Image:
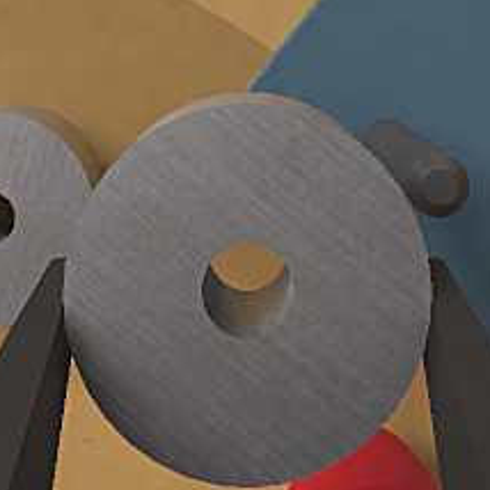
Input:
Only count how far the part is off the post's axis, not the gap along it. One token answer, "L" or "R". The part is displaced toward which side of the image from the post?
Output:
L
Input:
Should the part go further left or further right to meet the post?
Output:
right
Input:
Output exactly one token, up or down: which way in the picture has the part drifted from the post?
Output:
down
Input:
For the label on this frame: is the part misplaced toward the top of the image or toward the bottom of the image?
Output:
Bottom
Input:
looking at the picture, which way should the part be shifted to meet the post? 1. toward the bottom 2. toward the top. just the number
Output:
2
